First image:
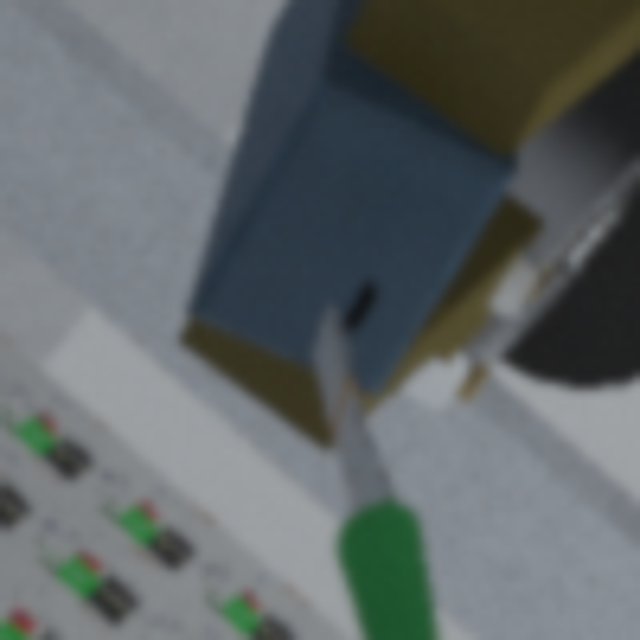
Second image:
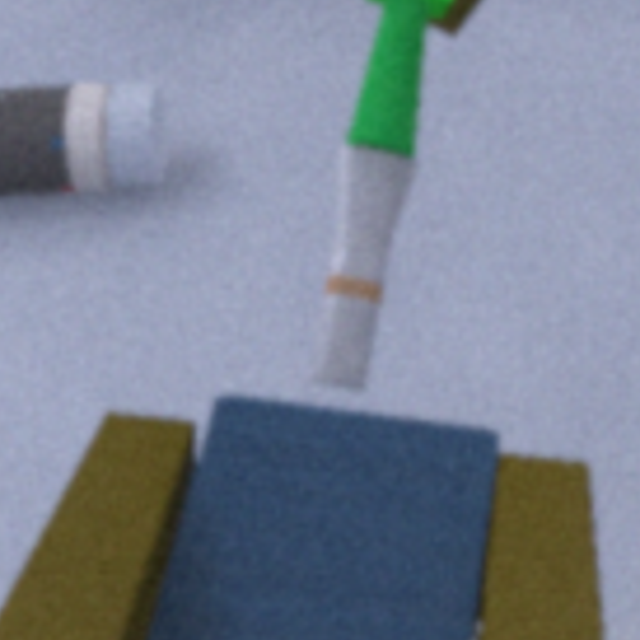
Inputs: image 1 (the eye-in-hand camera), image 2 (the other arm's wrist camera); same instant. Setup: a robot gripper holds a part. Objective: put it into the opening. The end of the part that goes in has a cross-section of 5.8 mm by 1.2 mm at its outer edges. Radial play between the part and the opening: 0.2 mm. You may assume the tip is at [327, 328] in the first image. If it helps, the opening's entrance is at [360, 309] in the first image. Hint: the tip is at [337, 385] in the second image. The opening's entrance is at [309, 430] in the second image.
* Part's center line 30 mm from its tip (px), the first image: [391, 591]
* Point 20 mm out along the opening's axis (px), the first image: [335, 446]
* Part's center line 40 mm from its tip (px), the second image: [403, 22]
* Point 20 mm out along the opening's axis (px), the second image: [350, 257]
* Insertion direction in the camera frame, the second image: [-0.10, 0.70, -0.70]
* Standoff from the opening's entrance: 6.8 mm
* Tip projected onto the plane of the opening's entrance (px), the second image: [323, 447]
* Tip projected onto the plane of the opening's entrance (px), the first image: [336, 285]
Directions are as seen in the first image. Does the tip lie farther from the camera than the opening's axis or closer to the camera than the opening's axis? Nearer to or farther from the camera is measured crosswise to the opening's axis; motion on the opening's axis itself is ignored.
Closer
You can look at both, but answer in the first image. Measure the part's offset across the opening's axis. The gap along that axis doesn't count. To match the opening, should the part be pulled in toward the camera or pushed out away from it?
Pushed out
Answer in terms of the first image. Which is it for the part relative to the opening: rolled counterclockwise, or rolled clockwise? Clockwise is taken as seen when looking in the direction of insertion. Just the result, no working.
Counterclockwise
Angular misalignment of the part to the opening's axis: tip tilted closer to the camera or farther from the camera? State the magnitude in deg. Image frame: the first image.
Closer, 6 degrees
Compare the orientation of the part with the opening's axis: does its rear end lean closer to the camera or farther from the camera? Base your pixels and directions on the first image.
Farther
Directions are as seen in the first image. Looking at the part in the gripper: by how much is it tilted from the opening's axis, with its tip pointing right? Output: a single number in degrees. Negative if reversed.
-16
